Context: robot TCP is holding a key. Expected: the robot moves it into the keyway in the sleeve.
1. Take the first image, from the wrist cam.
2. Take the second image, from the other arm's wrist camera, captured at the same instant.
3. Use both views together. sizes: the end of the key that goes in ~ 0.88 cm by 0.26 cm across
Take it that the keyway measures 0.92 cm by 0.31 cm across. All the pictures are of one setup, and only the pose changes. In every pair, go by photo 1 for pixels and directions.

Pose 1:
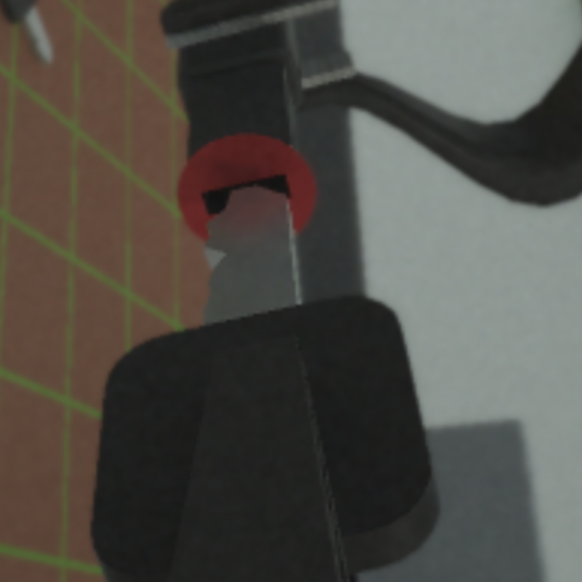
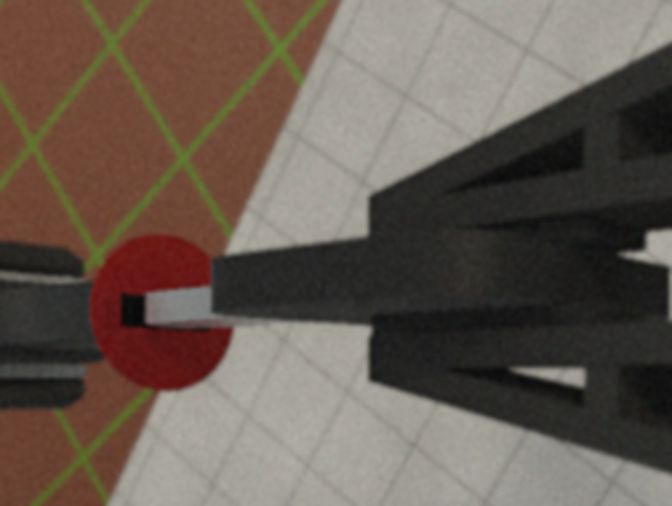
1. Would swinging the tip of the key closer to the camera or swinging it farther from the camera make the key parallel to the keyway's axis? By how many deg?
0°
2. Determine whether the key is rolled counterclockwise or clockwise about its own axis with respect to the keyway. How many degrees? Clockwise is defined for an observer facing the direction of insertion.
0°

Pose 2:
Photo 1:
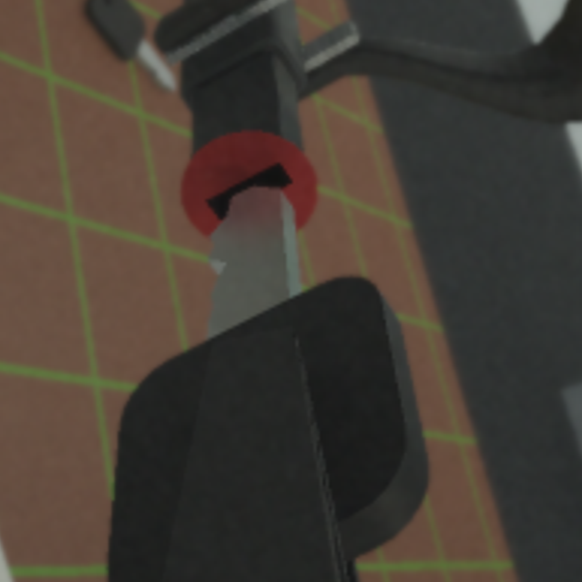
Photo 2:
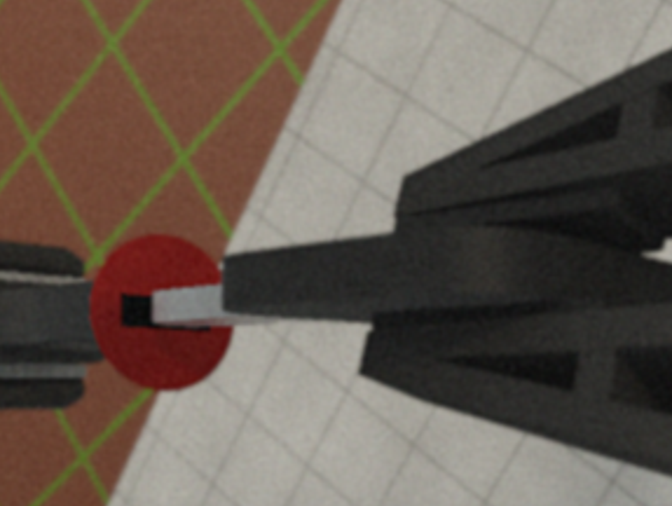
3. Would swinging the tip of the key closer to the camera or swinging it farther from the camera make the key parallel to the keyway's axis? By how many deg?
0°
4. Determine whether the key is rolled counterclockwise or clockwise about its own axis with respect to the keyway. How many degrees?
0°

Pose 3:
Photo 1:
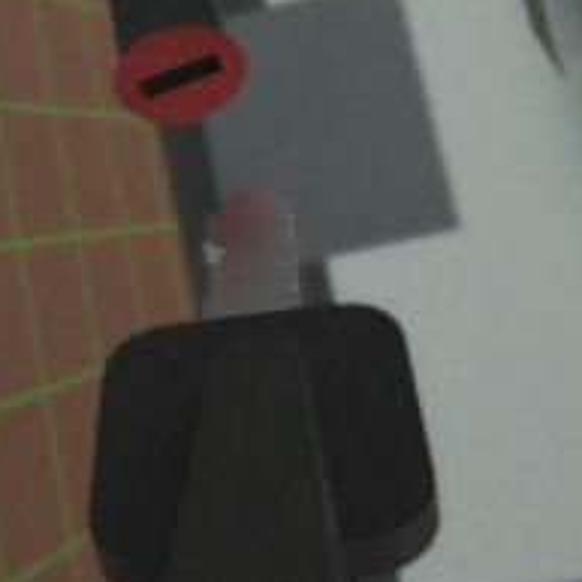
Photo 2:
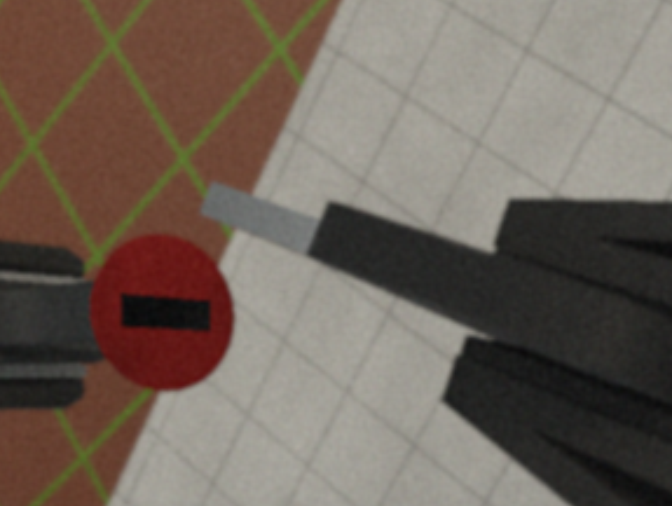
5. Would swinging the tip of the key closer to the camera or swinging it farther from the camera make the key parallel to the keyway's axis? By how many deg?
18° closer
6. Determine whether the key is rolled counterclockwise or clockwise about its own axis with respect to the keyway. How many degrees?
12° clockwise

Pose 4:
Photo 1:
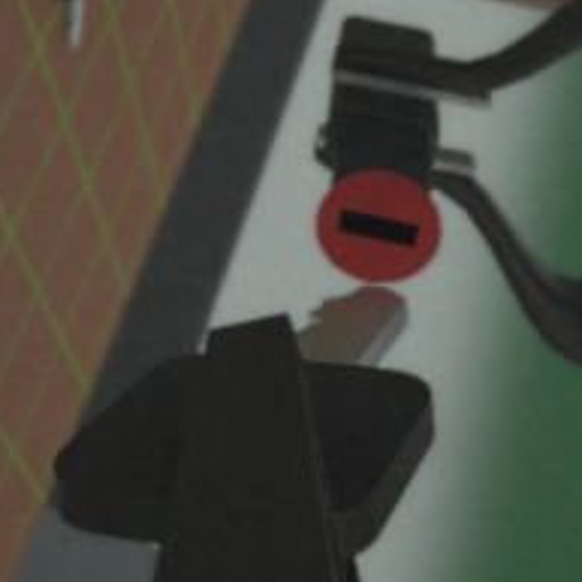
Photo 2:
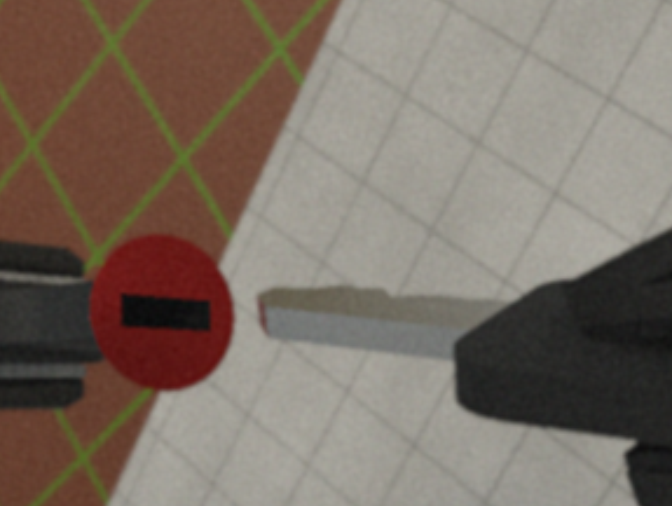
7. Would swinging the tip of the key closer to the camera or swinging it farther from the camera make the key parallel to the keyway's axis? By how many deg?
10° closer
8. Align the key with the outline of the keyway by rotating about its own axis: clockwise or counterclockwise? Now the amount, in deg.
18° clockwise

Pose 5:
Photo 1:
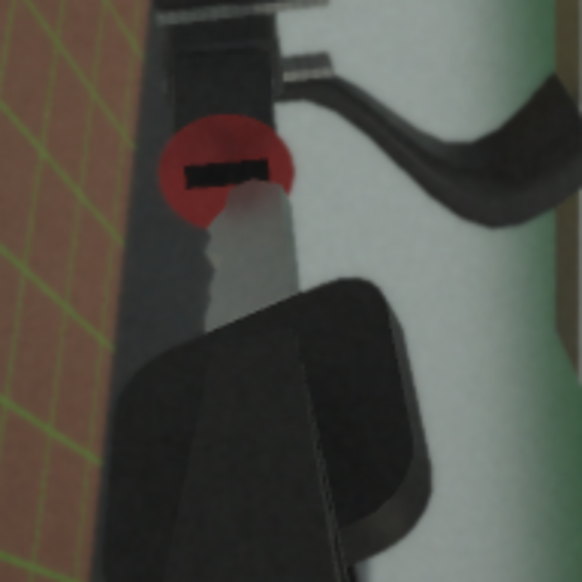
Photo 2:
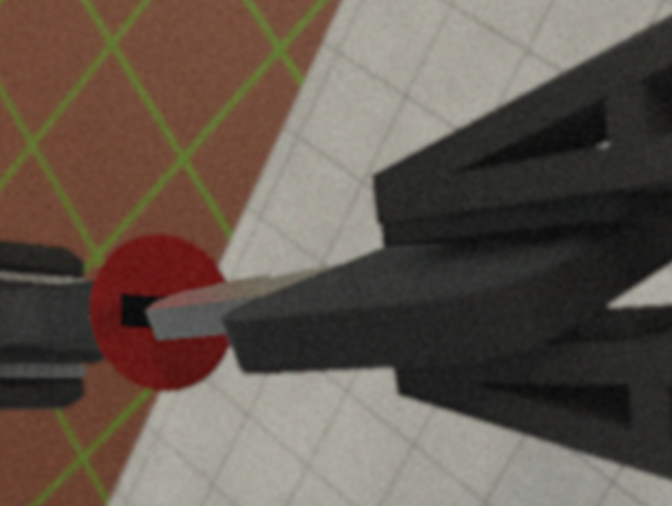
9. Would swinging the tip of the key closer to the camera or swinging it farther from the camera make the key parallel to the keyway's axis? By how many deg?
1° farther
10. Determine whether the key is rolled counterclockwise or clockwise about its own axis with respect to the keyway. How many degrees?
22° counterclockwise
